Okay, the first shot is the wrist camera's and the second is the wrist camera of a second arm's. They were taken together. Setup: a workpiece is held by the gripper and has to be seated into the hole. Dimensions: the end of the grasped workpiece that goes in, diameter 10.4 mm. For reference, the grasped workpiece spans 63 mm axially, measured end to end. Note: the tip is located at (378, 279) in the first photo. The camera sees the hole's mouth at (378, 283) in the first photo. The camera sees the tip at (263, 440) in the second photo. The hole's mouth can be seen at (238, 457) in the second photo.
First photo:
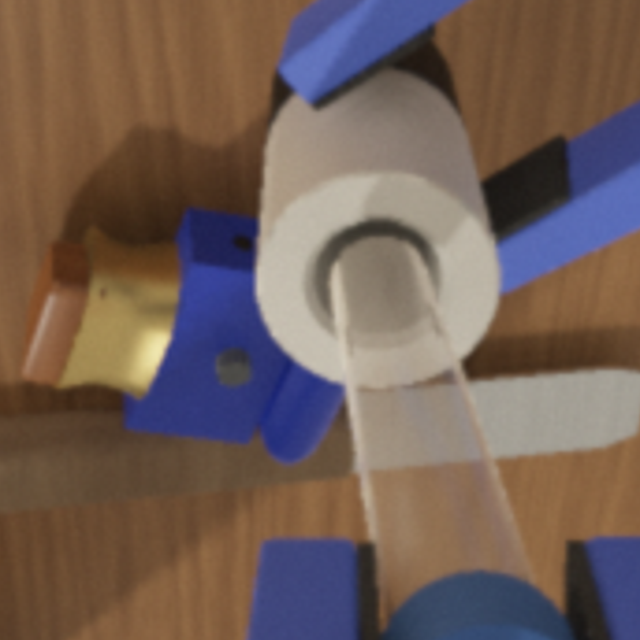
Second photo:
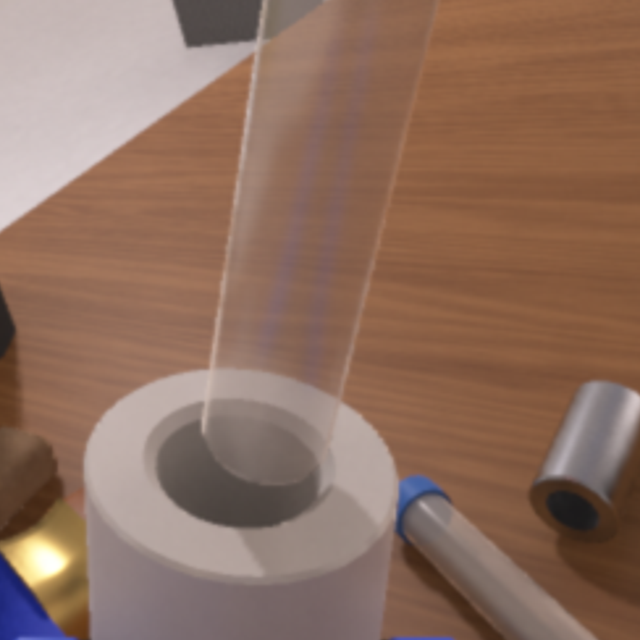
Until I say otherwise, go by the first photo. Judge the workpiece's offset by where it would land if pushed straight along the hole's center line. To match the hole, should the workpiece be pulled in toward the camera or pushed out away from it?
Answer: Pushed out

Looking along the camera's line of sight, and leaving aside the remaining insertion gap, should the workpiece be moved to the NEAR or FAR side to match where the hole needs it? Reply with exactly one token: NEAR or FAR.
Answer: FAR

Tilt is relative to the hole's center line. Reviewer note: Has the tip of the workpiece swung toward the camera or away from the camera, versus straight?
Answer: The tip has swung 8° away from the camera.

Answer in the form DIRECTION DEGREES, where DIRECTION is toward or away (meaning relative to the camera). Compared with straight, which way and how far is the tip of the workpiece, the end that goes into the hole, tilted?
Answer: away 8

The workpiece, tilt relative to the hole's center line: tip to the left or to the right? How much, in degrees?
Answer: 4 degrees left

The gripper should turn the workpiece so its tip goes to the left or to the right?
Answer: So the tip goes to the right.

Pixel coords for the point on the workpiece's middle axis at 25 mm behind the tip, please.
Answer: (408, 397)

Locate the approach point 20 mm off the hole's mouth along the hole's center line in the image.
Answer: (388, 400)

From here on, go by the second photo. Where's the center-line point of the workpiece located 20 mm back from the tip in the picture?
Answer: (301, 243)

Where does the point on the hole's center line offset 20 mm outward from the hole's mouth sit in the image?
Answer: (246, 250)

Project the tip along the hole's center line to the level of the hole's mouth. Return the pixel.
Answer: (261, 468)

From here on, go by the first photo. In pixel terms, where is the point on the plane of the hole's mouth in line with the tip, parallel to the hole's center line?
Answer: (377, 265)

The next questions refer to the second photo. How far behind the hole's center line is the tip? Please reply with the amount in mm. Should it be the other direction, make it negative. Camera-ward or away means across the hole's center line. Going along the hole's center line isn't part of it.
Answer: -1.0

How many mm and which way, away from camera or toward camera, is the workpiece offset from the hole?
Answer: 1.0 mm toward the camera.
